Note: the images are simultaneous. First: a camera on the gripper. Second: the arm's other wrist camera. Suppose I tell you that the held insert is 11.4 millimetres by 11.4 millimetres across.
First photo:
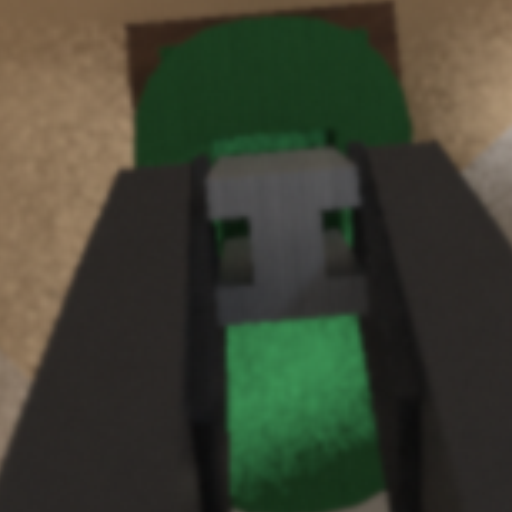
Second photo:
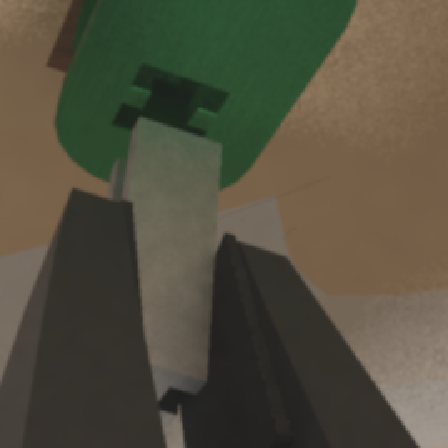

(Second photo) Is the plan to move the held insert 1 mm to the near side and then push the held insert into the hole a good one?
No. That move goes the wrong way. Shift the held insert 1 mm to the far side. Then guide it straight in.
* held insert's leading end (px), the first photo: (280, 208)
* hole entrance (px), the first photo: (277, 193)
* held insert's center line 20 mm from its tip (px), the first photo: (283, 228)
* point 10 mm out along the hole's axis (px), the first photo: (279, 201)
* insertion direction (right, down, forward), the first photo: [0.06, 0.10, 0.99]
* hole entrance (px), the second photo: (169, 109)
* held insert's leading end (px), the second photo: (165, 156)
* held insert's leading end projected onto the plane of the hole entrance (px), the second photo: (171, 106)
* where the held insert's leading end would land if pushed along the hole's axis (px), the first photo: (278, 200)
